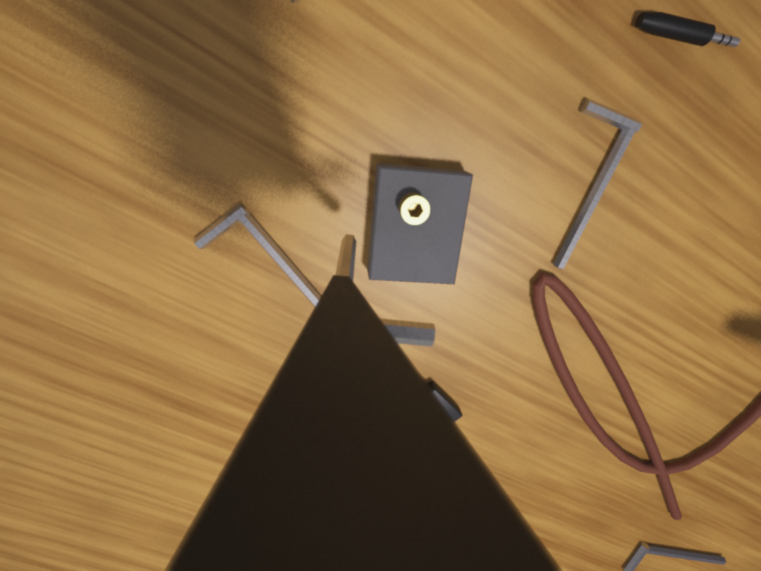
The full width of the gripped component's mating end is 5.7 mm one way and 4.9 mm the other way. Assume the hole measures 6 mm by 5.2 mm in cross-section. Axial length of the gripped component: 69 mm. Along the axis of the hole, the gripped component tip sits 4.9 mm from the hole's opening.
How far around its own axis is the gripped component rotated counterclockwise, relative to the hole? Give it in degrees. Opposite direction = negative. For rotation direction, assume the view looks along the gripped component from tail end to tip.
-2

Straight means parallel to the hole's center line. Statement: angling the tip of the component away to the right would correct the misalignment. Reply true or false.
false

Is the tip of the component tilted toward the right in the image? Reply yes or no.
yes

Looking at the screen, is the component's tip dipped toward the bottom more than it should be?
No

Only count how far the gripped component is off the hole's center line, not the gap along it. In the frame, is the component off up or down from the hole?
down

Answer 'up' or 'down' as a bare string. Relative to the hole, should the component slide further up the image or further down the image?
up
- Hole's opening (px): (415, 210)
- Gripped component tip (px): (349, 240)
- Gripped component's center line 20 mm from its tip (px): (346, 258)
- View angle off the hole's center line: 16 deg
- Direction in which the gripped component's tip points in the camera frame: [-0.03, -0.41, 0.91]
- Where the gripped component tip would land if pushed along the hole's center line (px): (348, 236)
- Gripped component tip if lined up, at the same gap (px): (417, 213)
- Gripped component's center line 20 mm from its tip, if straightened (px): (350, 256)
